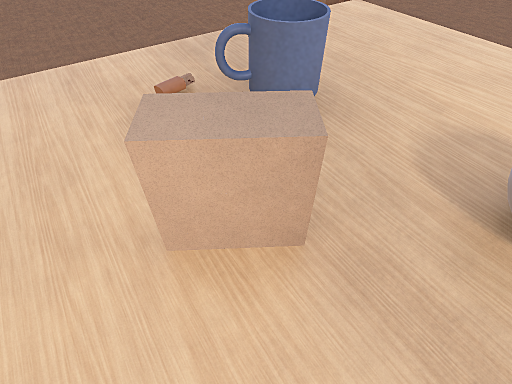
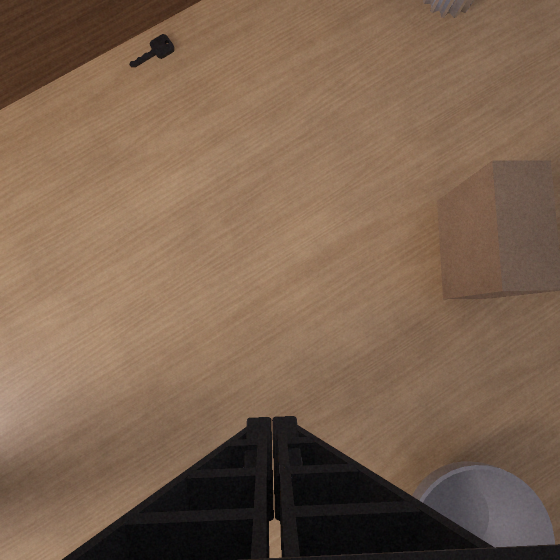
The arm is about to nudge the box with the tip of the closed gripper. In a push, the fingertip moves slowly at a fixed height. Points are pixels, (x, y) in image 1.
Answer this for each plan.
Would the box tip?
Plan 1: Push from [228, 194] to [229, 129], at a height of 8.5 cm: Yes.
